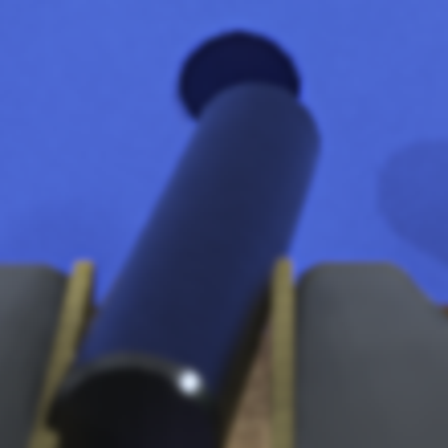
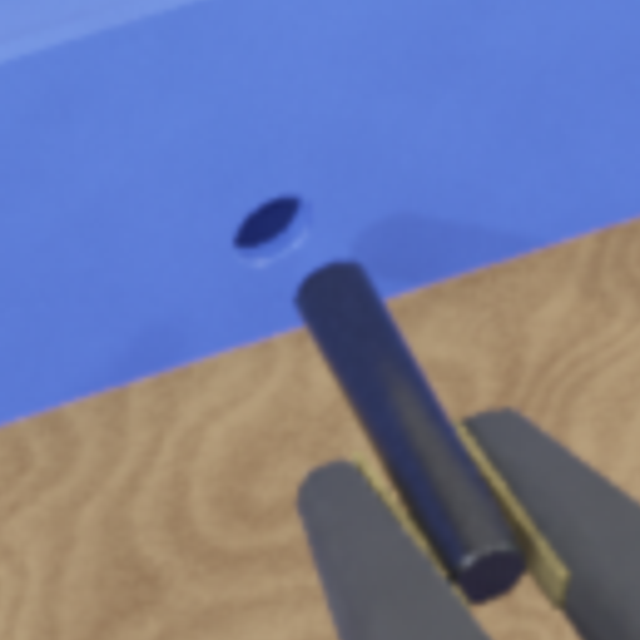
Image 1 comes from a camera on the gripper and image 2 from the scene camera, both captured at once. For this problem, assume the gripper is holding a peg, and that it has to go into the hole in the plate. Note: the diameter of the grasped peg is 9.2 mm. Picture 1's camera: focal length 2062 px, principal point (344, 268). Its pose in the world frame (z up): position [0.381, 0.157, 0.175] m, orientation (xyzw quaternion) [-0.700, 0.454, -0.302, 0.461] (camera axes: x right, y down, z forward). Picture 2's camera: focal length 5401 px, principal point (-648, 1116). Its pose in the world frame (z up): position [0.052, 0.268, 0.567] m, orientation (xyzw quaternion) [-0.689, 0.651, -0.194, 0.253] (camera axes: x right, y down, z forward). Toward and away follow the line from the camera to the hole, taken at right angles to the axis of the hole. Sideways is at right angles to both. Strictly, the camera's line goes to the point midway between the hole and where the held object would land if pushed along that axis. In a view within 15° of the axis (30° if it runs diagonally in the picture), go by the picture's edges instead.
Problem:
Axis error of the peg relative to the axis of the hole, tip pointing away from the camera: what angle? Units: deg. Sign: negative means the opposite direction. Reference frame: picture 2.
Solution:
+5
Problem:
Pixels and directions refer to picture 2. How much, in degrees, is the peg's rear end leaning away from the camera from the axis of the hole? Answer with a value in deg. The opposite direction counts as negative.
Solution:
-5
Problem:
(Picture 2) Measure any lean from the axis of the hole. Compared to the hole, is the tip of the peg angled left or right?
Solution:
Right.
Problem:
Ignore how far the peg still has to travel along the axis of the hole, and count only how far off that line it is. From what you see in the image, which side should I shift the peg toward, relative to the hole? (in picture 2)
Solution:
The left
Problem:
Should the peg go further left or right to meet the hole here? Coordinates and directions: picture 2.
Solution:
left
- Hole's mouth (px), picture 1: (239, 94)
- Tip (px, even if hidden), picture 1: (258, 142)
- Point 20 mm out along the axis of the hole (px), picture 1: (233, 187)
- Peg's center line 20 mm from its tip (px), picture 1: (217, 239)
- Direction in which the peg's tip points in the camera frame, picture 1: [0.09, -0.36, 0.93]
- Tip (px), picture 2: (329, 287)
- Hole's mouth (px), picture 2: (273, 230)
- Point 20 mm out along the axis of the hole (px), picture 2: (353, 342)
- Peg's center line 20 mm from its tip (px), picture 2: (393, 403)
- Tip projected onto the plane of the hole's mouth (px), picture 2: (285, 226)
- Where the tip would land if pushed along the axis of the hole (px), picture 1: (260, 94)
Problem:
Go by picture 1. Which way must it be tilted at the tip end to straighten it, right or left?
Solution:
left
